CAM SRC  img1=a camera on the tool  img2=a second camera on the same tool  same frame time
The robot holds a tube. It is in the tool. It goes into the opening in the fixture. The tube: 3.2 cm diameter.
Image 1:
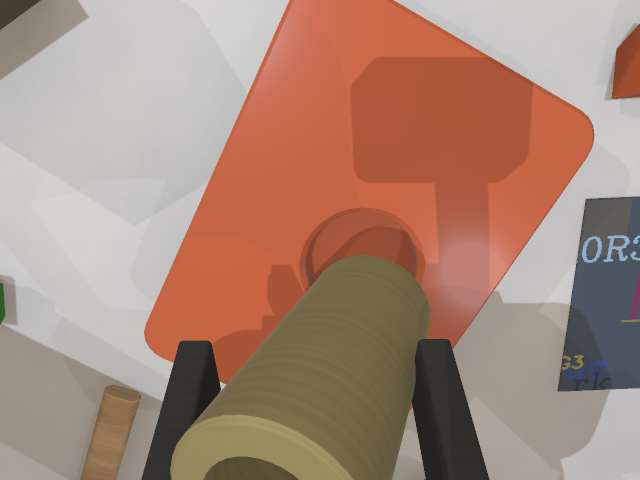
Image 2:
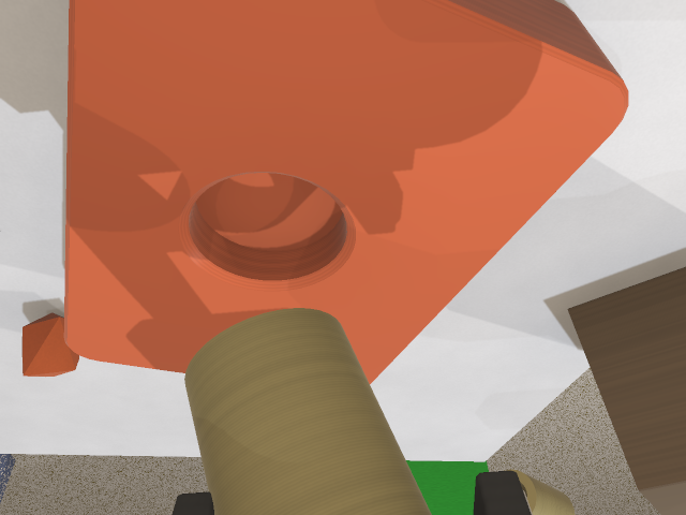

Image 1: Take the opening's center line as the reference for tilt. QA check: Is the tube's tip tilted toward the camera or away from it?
The tip is tilted 5° away from the camera.
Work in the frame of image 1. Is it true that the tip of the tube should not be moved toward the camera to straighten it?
No
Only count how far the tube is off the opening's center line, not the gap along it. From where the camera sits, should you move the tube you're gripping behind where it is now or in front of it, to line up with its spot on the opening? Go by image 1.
Behind
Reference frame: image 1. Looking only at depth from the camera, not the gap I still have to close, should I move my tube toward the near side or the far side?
Toward the far side.
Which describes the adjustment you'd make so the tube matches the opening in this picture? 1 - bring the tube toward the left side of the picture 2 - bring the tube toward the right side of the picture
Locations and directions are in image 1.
2
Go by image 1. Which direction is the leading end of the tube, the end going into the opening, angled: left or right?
right
